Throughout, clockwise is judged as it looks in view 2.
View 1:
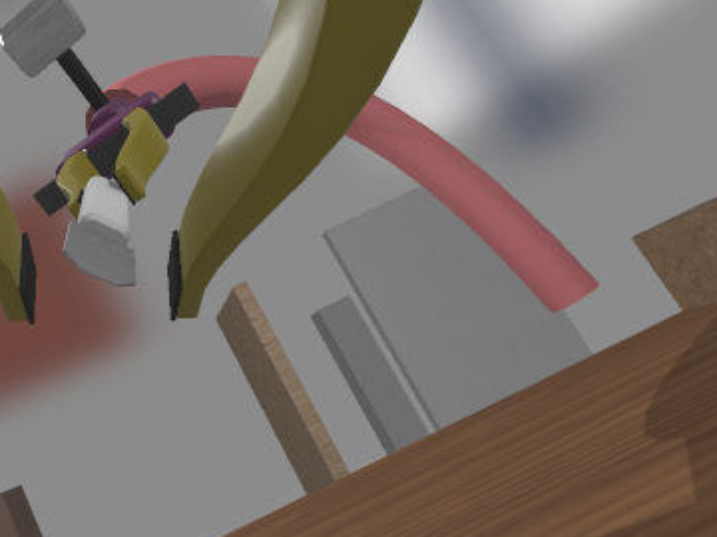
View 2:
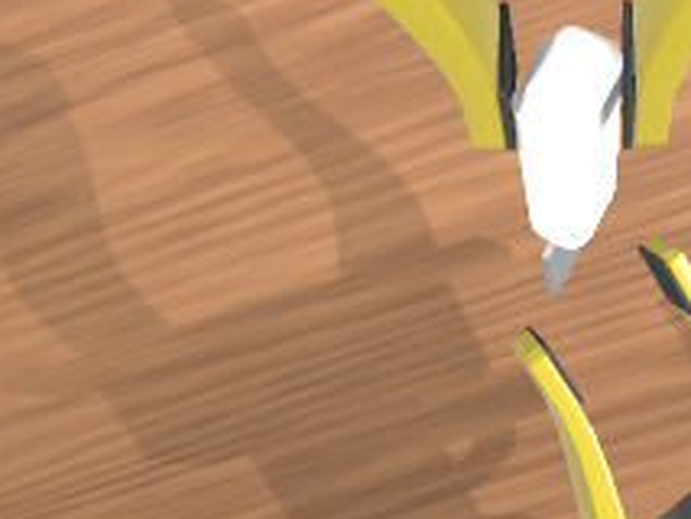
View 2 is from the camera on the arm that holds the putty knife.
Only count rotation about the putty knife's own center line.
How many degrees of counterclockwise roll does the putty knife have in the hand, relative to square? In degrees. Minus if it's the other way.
-27.4

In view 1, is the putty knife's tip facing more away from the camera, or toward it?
Toward
